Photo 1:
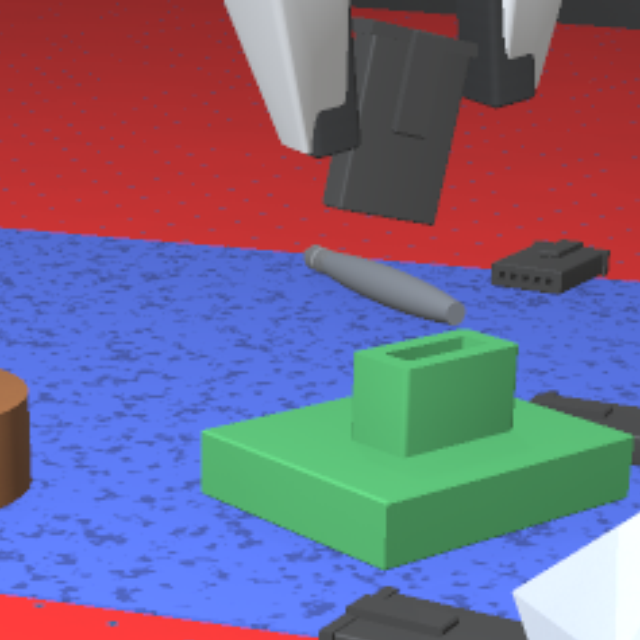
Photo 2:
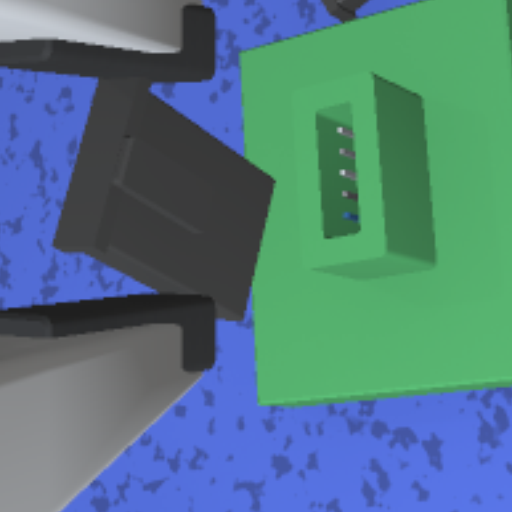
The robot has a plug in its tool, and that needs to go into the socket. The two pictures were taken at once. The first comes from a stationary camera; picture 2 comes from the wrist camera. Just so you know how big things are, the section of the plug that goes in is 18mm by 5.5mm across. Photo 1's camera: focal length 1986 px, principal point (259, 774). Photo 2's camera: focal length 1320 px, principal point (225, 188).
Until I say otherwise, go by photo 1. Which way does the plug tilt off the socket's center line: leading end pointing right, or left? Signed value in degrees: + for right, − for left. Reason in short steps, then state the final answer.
Leading end at (378, 215)
20 mm back along its center line: (406, 80)
If it were straight, that would be at (383, 79)
The difference has a component of 22.3 px right
At about 6.7 px/mm, that's 22.3 / 6.7 = 3.3 mm
Its back end leans asin(3.3 / 20) = 9° that way, so its leading end points left
=> -9

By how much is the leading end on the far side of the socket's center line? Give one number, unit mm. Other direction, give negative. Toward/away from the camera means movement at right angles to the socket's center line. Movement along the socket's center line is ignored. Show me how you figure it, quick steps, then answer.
Photo 1: leading end at (378, 215), socket at (437, 348)
Photo 2: leading end at (243, 249), socket at (337, 170)
Let g be the gap along the axis, d the offset away from photo 1's camera, and s the offset to the right in photo 1
s ≈ -10.2 mm
In photo 1 it looks 19.6 mm out along the axis: 0.97 g + 0.26 d = 19.6
In photo 2 it looks 7.6 mm out along the axis: 0.54 g + 0.8 d - 0.25 s = 7.6
Solving: g = 22.6 mm, d = -8.9 mm
=> -8.9

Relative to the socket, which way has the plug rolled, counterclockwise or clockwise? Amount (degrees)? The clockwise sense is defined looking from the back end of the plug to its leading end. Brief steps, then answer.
Across its leading end, its midline runs from (329, 207) to (425, 223)
Matched to the socket, that would run from (335, 208) to (419, 222)
So it's rolled about 10° clockwise
=> 10° clockwise

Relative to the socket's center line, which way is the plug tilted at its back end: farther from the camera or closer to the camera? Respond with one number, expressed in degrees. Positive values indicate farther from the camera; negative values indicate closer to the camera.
+9
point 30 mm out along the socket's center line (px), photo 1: (447, 158)
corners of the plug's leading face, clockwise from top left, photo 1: (320, 204), (415, 221), (435, 226), (339, 209)
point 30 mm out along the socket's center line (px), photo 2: (205, 125)
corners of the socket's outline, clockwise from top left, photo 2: (315, 110), (351, 101), (360, 233), (323, 239)
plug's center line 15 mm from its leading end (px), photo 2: (166, 202)
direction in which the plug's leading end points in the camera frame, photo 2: [0.57, 0.38, 0.73]
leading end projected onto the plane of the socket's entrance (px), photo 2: (340, 270)
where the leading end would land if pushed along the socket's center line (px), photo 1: (372, 361)
